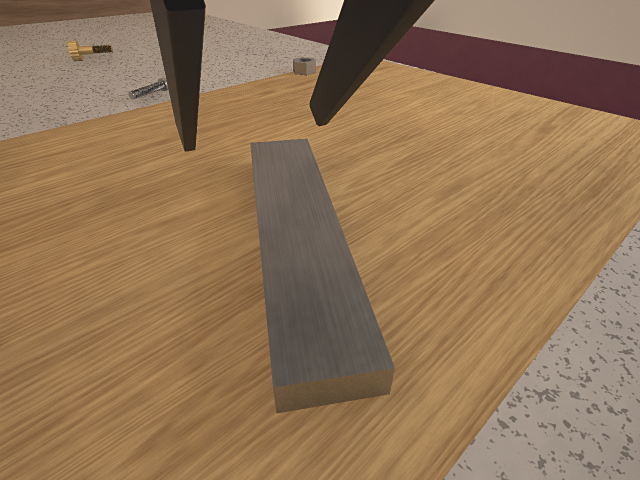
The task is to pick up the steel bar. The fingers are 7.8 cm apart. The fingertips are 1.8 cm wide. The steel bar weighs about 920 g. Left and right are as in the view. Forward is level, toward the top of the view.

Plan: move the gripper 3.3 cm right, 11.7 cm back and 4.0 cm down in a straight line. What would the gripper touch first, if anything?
The table
